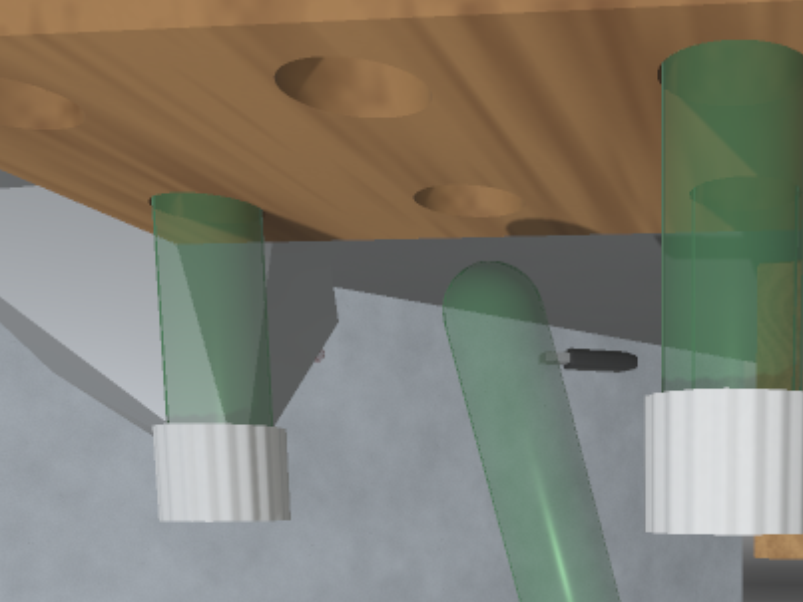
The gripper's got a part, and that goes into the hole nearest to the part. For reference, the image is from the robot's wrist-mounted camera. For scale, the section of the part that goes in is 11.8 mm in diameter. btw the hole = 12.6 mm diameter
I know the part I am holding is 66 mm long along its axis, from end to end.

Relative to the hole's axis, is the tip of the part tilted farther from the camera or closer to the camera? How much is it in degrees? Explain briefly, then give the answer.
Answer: If it were straight, the part would be seen about 78° from end-on
It's seen about 75° from end-on
Its rear end leans 78 - 75 = 3° closer to the camera, so its tip points farther from the camera
Final answer: farther, 3°
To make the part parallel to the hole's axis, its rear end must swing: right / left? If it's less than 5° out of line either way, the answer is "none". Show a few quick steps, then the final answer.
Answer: Tip at x=480, y=264
30 mm back along its center line: x=547, y=516
If it were straight, that would be at x=487, y=523
The difference has a component of 60.3 px right
At about 8.42 px/mm, that's 60.3 / 8.42 = 7.2 mm
Its rear end leans asin(7.2 / 30) = 14° that way, so its tip points left
Final answer: left
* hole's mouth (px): x=469, y=201
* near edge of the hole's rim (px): x=469, y=184
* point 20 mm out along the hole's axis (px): x=474, y=379
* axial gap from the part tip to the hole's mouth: 6.9 mm
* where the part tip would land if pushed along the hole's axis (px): x=479, y=202
